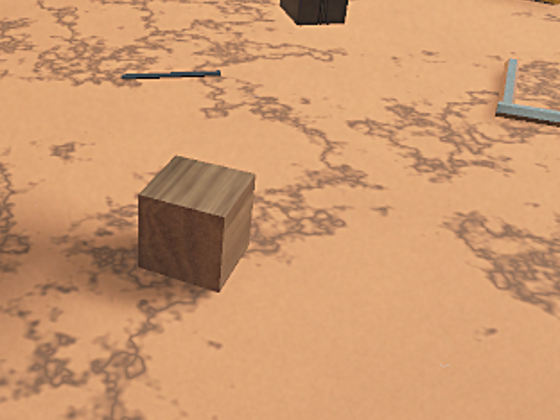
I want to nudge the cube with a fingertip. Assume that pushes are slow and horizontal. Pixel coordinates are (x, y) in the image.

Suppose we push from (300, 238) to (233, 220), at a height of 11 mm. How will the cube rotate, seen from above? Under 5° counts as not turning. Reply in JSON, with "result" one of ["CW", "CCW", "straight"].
{"result": "CCW"}
